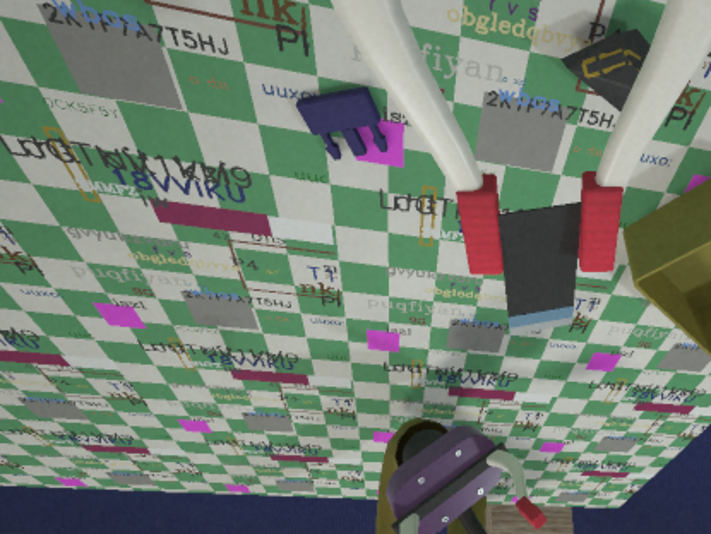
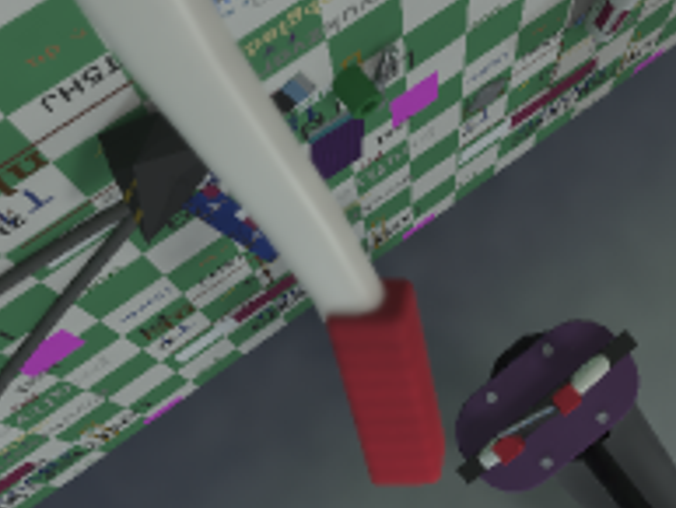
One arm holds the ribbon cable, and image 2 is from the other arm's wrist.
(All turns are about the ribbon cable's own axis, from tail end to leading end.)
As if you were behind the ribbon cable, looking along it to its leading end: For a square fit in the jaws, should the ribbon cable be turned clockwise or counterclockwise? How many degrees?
Clockwise, 11 degrees
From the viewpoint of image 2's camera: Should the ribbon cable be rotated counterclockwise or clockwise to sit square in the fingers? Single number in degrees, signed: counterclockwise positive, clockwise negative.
11
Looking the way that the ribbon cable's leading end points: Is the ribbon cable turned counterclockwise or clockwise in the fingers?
Counterclockwise
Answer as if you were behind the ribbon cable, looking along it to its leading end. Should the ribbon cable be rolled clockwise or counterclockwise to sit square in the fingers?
Clockwise
